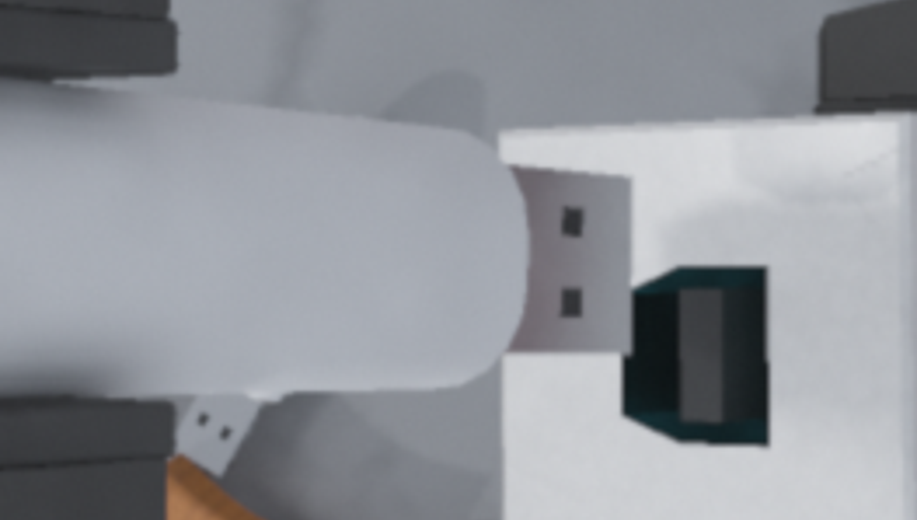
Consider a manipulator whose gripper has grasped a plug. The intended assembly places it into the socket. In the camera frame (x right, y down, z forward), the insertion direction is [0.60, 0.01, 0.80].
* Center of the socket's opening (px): (693, 355)
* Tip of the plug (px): (563, 264)
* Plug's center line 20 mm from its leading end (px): (314, 252)
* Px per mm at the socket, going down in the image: 20.8
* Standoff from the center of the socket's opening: 9.6 mm
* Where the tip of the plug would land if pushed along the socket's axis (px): (662, 264)

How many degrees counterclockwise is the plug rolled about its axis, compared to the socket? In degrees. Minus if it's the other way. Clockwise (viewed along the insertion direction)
-1

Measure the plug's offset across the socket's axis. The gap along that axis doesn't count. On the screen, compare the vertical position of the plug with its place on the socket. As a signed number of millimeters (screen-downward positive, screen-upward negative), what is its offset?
-4.5 mm

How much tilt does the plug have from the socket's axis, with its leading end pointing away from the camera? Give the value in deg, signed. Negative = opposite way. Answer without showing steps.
0

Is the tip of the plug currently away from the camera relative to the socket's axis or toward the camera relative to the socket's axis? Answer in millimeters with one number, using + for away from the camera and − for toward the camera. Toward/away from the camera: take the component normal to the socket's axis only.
1.5

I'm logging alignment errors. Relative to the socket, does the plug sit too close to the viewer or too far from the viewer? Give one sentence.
It sits too far from the viewer.

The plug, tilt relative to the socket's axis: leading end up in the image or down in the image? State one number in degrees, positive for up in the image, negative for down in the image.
-1
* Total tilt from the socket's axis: 2°
